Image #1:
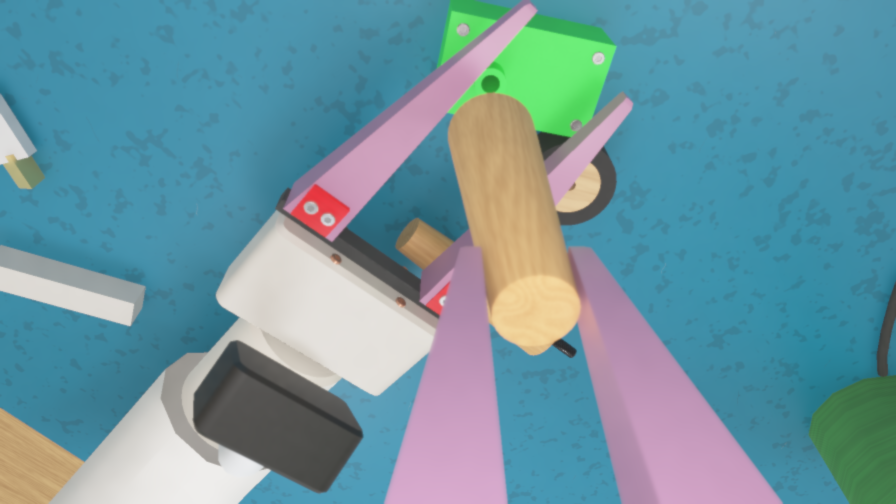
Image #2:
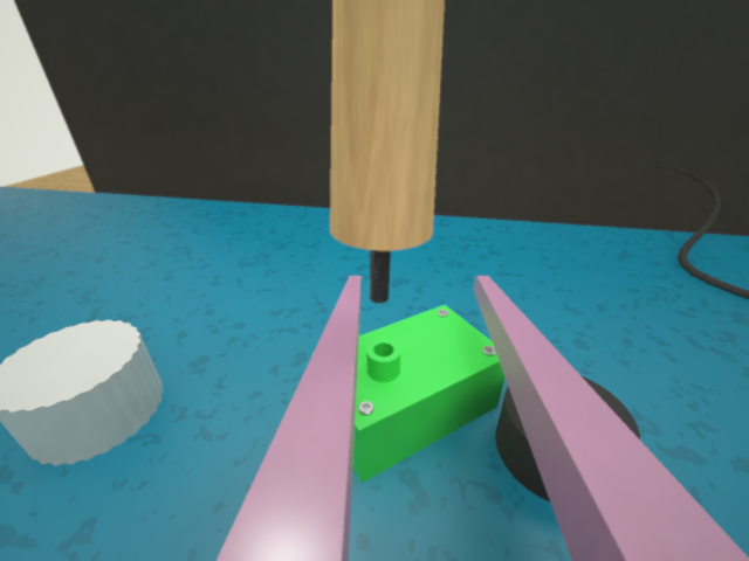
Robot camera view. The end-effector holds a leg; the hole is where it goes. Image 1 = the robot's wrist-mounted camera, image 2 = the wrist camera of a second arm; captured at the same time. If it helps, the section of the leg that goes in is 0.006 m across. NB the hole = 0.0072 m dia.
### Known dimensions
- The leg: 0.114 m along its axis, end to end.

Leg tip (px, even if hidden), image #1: (484, 109)
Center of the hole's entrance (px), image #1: (490, 84)
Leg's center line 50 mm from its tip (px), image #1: (500, 172)
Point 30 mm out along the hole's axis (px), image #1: (495, 112)
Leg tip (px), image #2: (379, 298)
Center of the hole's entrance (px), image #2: (383, 349)
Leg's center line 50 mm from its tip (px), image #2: (384, 118)
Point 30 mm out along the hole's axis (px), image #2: (383, 274)
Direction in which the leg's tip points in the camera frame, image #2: [-0.02, 0.87, 0.50]
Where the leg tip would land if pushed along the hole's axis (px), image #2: (379, 356)
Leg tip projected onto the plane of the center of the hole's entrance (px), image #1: (481, 88)
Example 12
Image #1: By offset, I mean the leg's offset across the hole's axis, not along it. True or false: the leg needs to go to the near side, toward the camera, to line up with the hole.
True
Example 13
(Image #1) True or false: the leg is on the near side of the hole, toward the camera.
False
